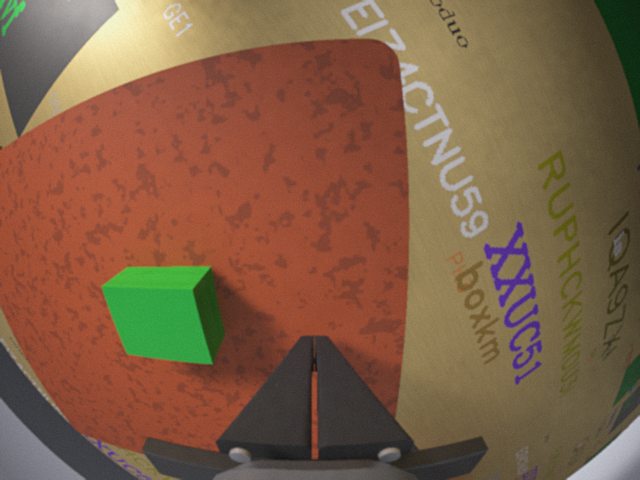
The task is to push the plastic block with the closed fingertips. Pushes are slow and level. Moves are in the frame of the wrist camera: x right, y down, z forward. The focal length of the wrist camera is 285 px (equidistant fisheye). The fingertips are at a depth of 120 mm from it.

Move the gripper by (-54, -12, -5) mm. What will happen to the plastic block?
It slides along with almost no turn.

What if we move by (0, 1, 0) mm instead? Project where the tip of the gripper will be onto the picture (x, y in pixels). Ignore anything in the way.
(313, 342)
